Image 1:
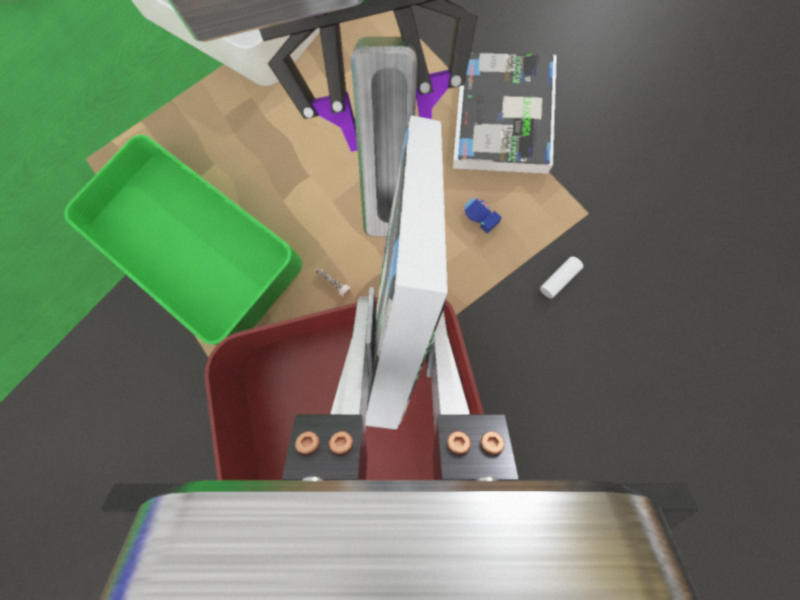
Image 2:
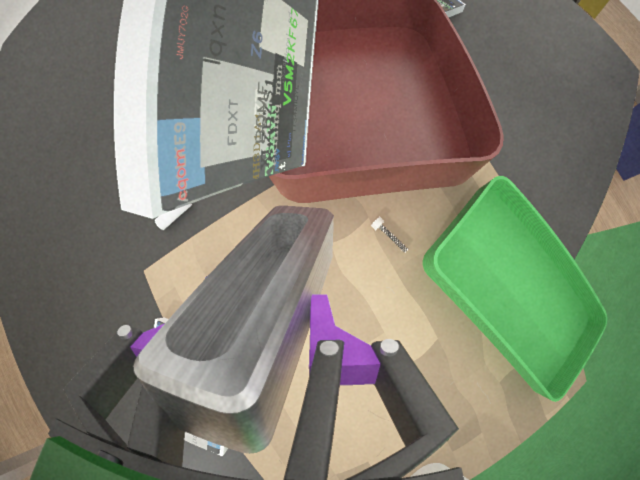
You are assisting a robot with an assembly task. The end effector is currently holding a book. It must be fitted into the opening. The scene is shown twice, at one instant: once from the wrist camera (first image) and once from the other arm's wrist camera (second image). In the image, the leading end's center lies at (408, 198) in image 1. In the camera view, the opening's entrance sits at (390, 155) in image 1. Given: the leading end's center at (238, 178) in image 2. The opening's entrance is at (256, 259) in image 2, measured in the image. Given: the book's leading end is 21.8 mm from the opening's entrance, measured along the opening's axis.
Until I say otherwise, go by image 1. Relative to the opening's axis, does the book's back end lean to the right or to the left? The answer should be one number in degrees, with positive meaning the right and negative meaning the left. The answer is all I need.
-3

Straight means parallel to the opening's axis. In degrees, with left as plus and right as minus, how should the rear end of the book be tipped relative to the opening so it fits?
-3°

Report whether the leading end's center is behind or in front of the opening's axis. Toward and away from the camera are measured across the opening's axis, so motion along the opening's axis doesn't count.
Behind

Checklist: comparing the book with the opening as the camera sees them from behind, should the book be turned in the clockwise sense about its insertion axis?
No

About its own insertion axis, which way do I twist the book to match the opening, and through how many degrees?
Counterclockwise, through 10 degrees.

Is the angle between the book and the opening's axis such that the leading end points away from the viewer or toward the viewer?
Toward

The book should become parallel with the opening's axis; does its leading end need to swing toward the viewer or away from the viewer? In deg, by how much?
Away, 3°

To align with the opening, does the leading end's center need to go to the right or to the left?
Left

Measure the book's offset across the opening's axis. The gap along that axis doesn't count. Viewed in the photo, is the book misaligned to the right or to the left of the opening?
Right

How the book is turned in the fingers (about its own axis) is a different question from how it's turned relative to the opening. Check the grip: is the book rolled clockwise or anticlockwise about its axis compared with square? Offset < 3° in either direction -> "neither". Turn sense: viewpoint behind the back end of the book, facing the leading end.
Clockwise
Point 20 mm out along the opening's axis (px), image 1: (389, 173)
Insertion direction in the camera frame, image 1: [0.00, -0.69, 0.73]
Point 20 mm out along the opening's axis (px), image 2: (250, 196)
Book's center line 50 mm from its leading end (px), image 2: (246, 23)
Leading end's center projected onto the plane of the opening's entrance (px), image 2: (244, 240)
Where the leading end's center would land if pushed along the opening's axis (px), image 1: (408, 177)

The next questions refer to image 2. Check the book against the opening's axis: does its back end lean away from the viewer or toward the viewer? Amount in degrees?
Away, 1°
